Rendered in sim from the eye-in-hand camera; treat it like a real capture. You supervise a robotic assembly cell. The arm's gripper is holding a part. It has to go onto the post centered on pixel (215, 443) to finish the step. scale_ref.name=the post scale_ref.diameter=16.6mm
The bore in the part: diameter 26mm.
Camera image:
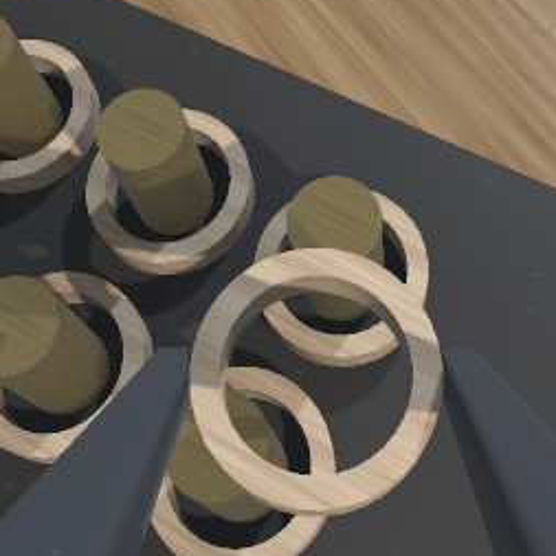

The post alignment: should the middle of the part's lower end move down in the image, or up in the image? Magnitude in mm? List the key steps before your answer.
Leading end at [316, 383], post at [215, 443]
Gap along the axis ≈ 16.1 mm
Pushed straight on, it lands at [323, 404]
Its miss has a component of 37.6 px up in the image
Scale that way ≈ 6.88 px/mm
Offset = 37.6 / 6.88 = 5.5 mm
Final answer: 5.5 mm down

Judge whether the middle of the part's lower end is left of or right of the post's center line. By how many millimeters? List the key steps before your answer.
Leading end at [316, 383], post at [215, 443]
Gap along the axis ≈ 16.1 mm
Pushed straight on, it lands at [323, 404]
Its miss has a component of 107.0 px right
Scale that way ≈ 6.44 px/mm
Offset = 107.0 / 6.44 = 16.6 mm
Final answer: 16.6 mm right

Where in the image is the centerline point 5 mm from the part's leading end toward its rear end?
[316, 375]

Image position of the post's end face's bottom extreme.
[212, 503]

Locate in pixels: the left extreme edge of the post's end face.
[162, 444]

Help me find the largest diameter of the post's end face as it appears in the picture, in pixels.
117

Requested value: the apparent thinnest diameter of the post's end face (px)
105

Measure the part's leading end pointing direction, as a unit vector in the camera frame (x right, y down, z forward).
[0.01, 0.52, 0.85]

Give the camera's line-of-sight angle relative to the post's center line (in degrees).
12

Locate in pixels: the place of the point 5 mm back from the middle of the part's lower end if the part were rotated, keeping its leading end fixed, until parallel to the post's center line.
[314, 375]

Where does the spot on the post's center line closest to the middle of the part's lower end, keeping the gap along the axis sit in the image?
[197, 425]
